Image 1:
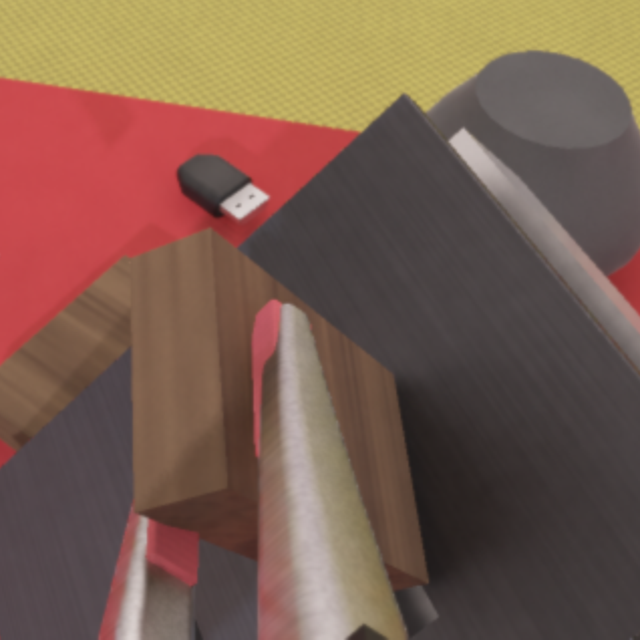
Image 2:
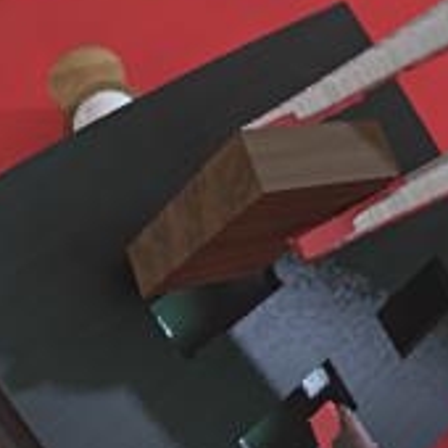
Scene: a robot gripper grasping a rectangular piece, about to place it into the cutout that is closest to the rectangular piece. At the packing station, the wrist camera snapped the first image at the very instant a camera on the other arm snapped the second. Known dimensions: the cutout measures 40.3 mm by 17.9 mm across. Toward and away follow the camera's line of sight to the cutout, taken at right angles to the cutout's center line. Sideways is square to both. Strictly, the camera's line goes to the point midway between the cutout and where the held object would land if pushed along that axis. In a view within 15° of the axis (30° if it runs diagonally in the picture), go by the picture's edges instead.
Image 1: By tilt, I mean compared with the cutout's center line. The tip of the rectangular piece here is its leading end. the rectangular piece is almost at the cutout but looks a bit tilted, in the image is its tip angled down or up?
its tip is angled down.
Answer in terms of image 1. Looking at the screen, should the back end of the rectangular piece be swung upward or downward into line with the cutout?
downward
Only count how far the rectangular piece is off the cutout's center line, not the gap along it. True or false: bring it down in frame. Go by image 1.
True
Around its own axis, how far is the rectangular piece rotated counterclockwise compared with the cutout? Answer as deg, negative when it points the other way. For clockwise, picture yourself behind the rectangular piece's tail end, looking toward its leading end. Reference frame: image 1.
-21
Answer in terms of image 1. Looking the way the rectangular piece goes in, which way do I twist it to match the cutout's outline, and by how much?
Counterclockwise, 21°
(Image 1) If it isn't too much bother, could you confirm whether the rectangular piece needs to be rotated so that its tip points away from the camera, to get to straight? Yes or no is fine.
No
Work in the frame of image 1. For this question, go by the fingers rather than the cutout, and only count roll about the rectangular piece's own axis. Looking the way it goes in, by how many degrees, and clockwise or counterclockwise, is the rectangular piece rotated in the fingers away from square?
It's rotated 21° clockwise away from square.
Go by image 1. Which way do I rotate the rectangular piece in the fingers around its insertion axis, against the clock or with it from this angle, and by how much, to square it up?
Against the clock, 21°
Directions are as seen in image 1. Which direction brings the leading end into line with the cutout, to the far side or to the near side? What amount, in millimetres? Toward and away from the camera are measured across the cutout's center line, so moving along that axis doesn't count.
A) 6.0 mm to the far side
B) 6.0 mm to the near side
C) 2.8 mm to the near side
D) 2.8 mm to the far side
A
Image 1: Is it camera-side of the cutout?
Yes.
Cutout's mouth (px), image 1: [340, 538]
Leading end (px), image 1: [374, 481]
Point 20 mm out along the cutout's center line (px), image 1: [275, 523]
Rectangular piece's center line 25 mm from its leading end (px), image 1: [306, 441]
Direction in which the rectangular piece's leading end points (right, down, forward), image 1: [0.51, 0.47, 0.72]
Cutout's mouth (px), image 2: [220, 295]
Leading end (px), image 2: [195, 260]
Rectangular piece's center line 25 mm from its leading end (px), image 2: [239, 223]
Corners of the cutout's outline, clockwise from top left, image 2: [149, 306], [250, 232], [283, 285], [187, 364]
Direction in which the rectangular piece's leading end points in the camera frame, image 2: [-0.40, 0.18, 0.90]
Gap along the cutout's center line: 3.0 mm
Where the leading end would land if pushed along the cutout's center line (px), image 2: [189, 263]
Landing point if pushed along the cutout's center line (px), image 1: [383, 484]
